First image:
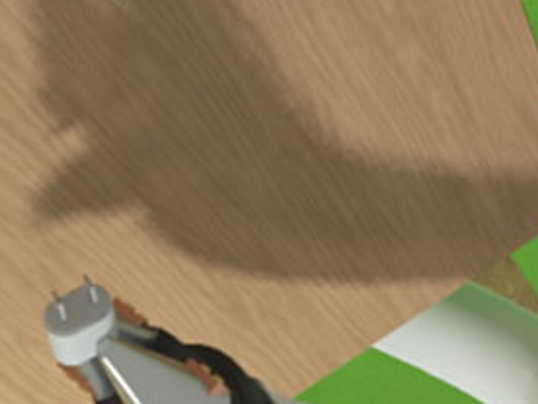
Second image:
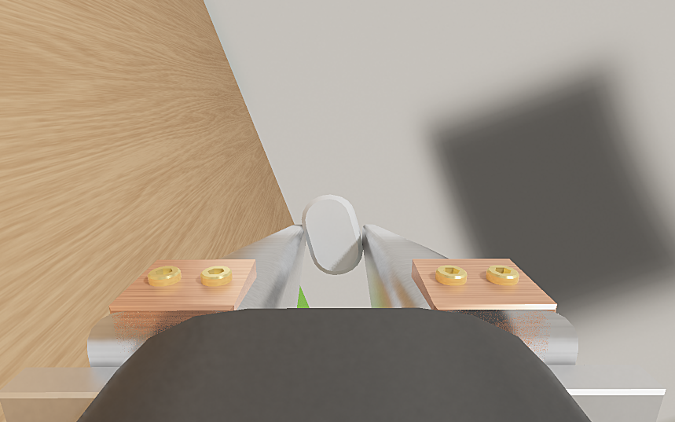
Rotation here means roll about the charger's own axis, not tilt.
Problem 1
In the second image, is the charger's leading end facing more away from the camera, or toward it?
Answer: away

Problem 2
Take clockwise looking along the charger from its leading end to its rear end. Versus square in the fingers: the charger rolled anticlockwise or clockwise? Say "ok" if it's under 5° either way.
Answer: clockwise

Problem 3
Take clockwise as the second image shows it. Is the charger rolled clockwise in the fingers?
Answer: no
